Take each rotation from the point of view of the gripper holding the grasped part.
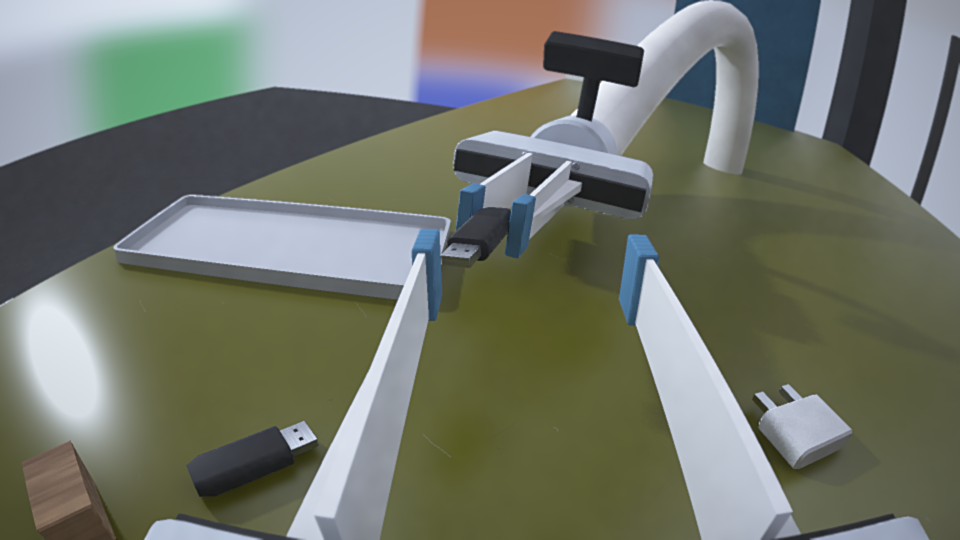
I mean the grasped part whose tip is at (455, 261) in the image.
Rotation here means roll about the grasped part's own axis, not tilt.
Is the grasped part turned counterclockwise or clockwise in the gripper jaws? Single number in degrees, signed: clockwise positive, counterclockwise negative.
9
